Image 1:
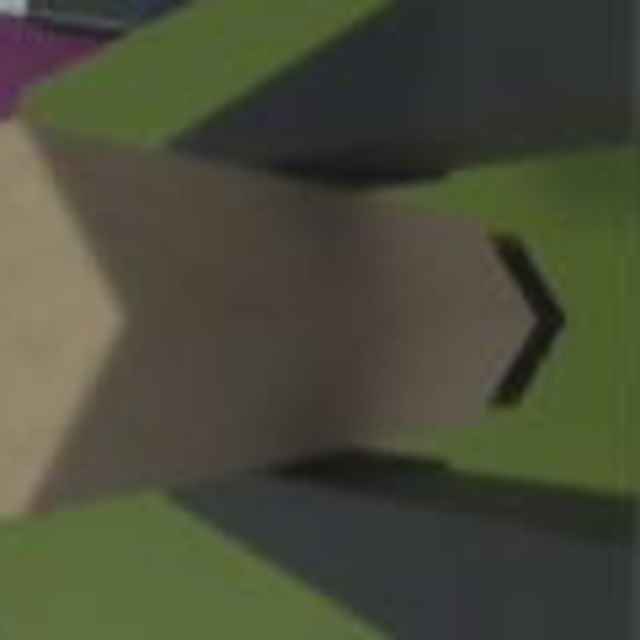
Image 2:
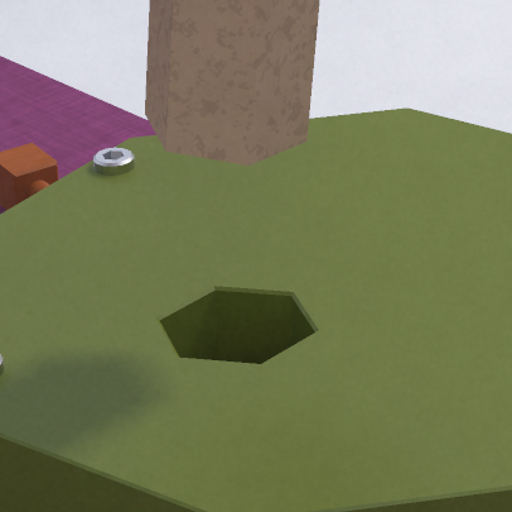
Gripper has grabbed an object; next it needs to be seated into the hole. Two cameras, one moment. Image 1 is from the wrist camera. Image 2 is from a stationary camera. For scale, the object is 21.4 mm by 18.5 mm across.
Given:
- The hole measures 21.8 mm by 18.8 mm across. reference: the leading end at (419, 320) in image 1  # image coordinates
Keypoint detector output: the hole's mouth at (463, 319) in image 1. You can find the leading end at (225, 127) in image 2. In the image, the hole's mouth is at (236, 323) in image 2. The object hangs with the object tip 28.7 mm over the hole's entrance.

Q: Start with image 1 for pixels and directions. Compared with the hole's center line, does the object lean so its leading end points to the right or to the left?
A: Right

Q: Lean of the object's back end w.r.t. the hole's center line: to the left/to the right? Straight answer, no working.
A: Left

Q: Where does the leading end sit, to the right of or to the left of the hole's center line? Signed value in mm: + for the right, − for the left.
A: 0.0

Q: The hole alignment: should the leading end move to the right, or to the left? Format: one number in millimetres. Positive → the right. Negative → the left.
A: 0.0
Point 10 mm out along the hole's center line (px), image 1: (450, 319)
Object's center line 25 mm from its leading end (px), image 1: (330, 320)
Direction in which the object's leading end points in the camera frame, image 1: [0.48, 0.00, 0.88]
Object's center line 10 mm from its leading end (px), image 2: (230, 54)
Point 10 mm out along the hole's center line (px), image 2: (233, 258)
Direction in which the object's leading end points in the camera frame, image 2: [-0.07, 0.82, 0.57]
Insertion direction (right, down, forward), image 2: [0.04, 0.83, 0.55]
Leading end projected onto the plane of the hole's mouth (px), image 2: (236, 323)
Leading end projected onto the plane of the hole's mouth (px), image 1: (464, 320)
